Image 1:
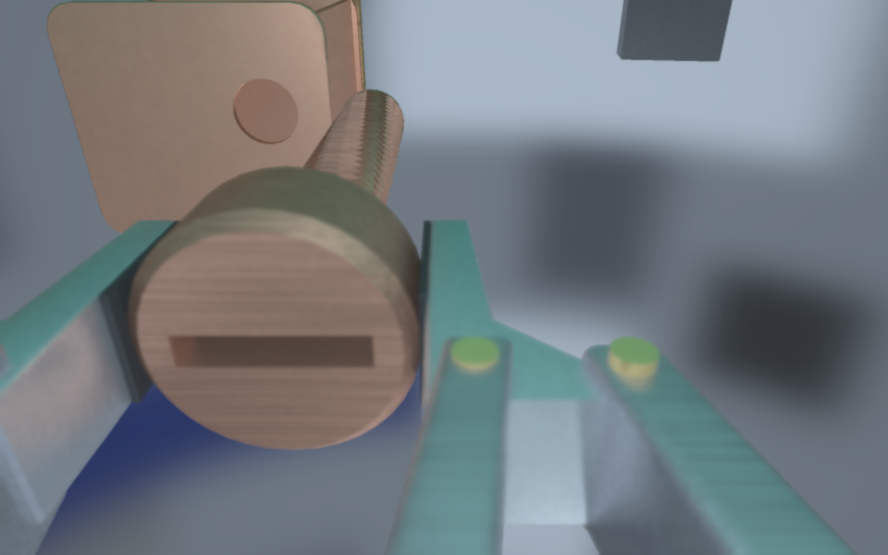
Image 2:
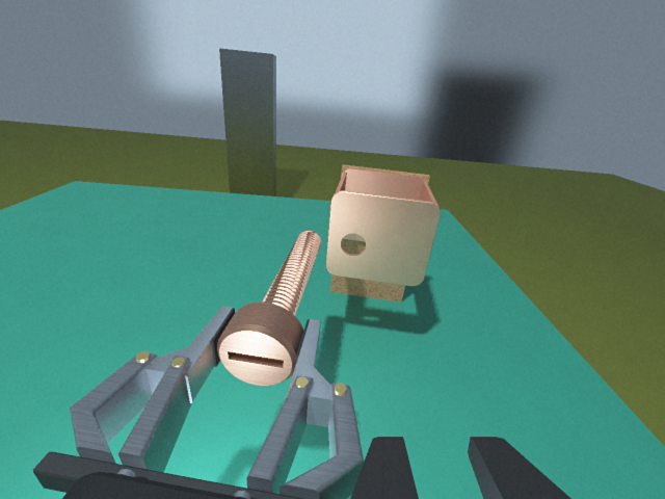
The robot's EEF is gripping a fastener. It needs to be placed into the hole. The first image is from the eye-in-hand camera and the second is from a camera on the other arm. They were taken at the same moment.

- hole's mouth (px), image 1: (265, 112)
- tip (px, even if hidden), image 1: (373, 120)
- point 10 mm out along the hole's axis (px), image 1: (256, 119)
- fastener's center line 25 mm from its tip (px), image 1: (363, 142)
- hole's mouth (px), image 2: (353, 244)
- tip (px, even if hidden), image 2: (309, 240)
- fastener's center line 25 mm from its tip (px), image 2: (302, 255)
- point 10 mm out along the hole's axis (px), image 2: (352, 250)
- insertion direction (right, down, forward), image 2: [0.11, -0.44, 0.89]
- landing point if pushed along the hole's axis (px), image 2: (311, 237)
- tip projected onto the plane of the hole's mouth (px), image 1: (375, 116)

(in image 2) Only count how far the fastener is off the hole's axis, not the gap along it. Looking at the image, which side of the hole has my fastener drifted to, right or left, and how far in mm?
Left, 34.7 mm

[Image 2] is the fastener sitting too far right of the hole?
no

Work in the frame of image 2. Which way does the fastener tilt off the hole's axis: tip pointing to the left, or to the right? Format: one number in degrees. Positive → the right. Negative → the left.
0

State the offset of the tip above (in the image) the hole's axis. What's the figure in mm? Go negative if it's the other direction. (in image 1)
-1.3
